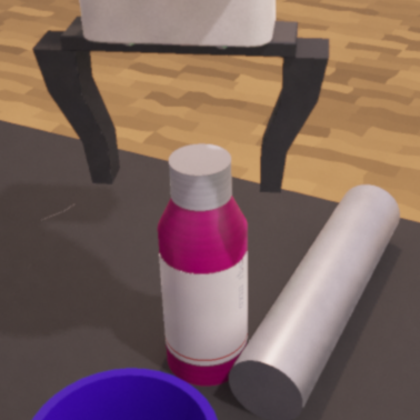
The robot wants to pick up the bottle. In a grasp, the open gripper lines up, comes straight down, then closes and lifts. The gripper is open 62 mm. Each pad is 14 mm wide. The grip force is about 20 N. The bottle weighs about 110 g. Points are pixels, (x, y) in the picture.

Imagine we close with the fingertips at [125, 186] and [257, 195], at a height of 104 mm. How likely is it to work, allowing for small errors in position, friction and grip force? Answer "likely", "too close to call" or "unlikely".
likely
